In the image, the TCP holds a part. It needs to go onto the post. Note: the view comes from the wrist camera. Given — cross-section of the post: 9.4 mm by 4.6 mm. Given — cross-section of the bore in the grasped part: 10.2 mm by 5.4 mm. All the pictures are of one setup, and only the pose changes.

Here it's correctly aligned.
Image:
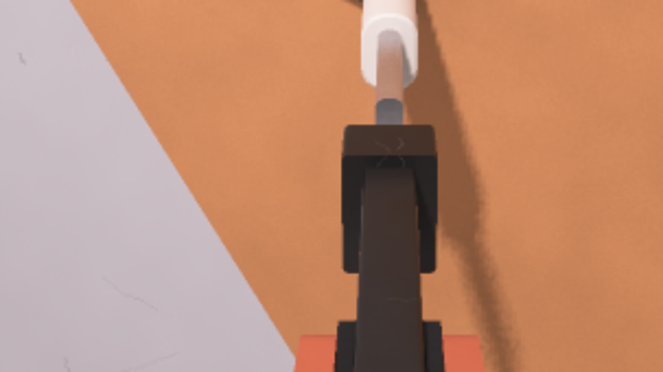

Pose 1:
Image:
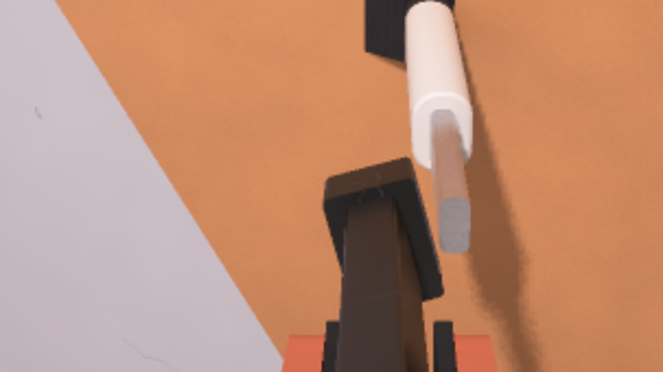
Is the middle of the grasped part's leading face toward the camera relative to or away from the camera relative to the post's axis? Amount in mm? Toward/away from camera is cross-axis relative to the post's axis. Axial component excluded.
Toward, 3.6 mm

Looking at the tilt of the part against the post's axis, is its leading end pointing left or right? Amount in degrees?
Left, 1 deg
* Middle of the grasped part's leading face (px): (383, 222)
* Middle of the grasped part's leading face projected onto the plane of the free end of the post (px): (382, 209)
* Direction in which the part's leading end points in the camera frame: [-0.01, -0.21, 0.98]

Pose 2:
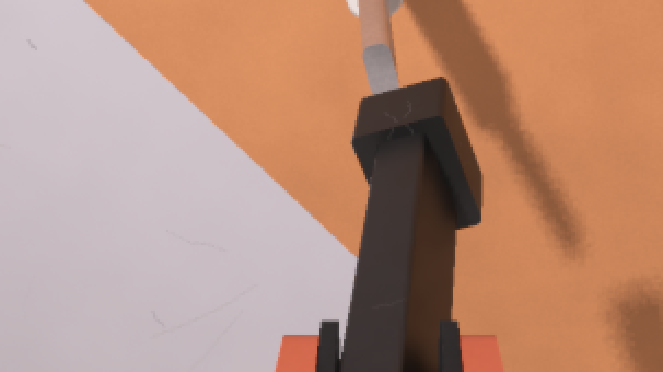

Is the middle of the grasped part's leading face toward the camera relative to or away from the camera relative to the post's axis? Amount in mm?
Toward, 0.2 mm

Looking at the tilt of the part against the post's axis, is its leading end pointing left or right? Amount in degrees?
Right, 7 deg
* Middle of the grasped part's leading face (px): (421, 139)
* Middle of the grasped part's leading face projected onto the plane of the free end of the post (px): (410, 66)
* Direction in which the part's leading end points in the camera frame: [0.08, -0.47, 0.88]

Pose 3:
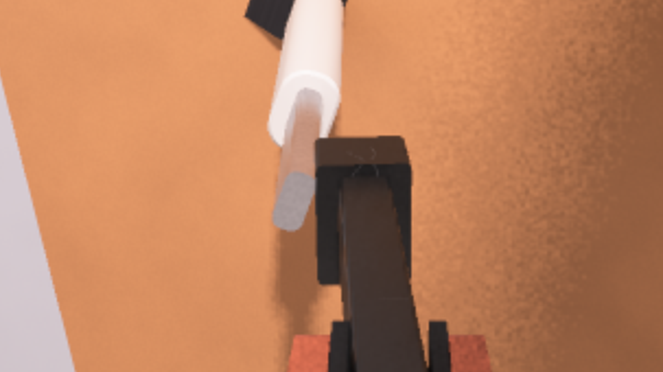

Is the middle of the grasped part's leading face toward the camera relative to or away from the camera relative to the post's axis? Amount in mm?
Toward, 2.0 mm

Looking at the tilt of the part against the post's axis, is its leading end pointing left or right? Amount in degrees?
Left, 3 deg
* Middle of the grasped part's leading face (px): (360, 193)
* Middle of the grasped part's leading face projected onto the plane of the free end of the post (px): (360, 192)
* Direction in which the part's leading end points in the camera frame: [-0.07, -0.30, 0.95]

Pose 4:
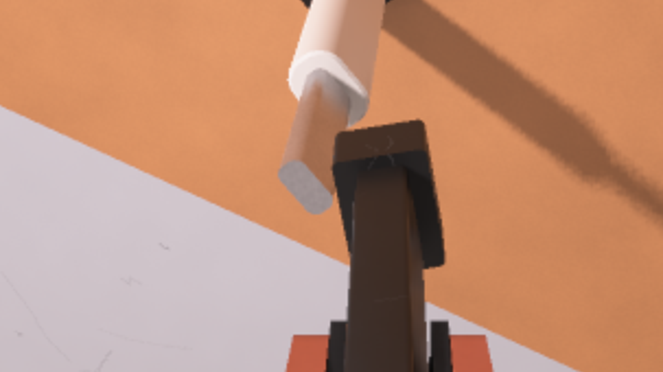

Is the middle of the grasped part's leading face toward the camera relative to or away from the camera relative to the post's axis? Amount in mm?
Toward, 4.3 mm

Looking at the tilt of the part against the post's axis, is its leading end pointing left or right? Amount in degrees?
Left, 2 deg
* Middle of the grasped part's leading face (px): (389, 181)
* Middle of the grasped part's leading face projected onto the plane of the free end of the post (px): (390, 175)
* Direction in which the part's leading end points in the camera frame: [0.00, -0.34, 0.94]
